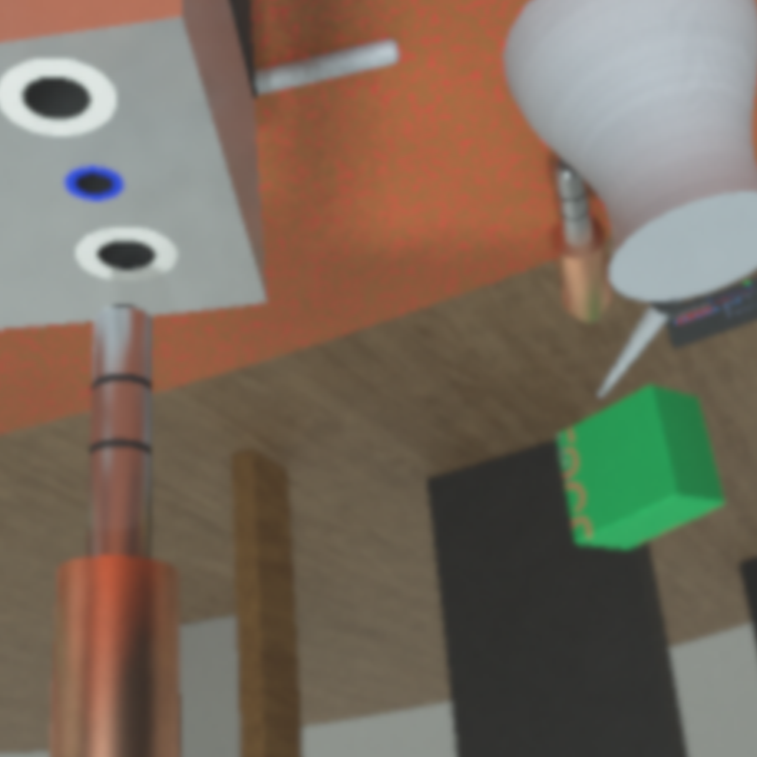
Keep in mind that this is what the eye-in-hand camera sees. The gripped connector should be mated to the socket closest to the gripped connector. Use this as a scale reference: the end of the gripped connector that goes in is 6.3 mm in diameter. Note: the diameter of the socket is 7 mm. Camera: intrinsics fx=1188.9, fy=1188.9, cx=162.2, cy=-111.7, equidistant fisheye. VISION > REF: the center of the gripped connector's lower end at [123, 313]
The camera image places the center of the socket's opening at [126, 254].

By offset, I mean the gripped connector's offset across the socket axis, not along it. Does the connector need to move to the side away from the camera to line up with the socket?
Yes
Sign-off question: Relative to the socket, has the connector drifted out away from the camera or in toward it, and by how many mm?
In toward the camera, 3 mm
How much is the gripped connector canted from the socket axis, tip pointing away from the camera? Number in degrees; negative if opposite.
0.0
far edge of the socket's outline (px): [126, 270]
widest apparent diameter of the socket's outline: 60 px
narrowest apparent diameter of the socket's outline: 32 px
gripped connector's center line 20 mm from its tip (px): [120, 481]
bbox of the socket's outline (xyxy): [96, 238, 156, 270]
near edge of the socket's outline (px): [126, 238]
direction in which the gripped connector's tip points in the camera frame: [0.00, -0.65, 0.76]
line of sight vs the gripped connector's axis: 60.7°
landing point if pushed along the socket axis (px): [125, 241]
